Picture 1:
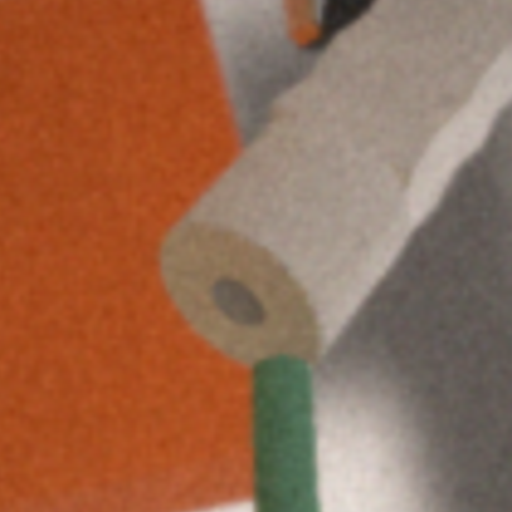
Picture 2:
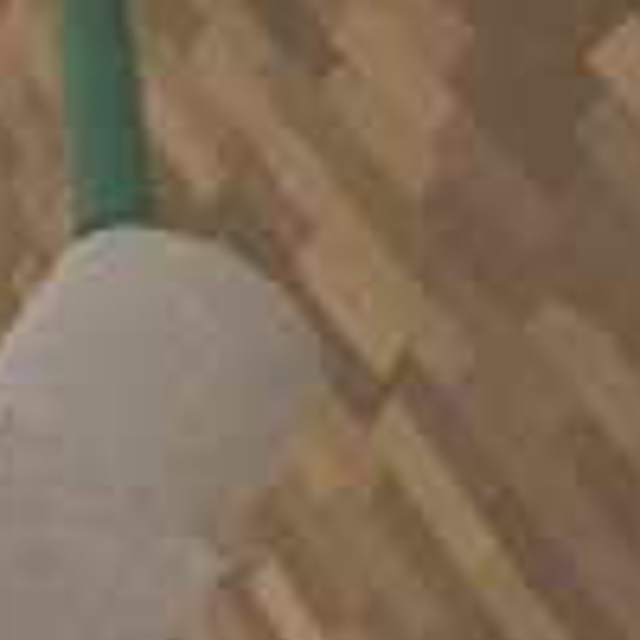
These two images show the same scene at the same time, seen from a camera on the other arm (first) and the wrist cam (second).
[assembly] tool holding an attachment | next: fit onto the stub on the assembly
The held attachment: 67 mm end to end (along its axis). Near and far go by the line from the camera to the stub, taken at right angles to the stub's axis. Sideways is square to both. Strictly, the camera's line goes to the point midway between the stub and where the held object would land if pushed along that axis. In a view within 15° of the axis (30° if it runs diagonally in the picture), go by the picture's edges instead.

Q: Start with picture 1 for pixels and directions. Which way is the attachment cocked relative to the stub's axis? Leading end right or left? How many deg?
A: 33.5 degrees left
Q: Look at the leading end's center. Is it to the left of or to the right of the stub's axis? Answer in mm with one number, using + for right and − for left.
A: -3
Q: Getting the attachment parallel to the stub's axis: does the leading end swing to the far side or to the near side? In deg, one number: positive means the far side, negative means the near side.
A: 7.8
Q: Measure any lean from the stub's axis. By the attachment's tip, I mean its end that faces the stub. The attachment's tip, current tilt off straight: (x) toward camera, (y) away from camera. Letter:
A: x
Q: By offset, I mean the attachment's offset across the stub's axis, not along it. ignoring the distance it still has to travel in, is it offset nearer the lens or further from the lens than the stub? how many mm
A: nearer the lens, 1 mm
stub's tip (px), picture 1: (281, 371)
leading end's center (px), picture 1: (237, 303)
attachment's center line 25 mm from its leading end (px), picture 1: (375, 138)
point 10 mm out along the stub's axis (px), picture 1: (276, 273)
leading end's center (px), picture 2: (183, 326)
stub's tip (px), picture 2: (115, 234)
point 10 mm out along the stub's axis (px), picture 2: (131, 377)
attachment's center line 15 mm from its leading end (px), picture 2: (65, 508)
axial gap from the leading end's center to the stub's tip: 6 mm
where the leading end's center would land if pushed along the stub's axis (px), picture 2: (171, 236)
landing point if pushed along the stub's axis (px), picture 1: (239, 367)
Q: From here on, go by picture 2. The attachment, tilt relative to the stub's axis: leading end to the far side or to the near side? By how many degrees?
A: 15.8 degrees to the far side
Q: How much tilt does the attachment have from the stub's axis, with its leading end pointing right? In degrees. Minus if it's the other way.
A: 30.8
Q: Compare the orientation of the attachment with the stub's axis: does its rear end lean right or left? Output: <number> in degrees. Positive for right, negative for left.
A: -30.8
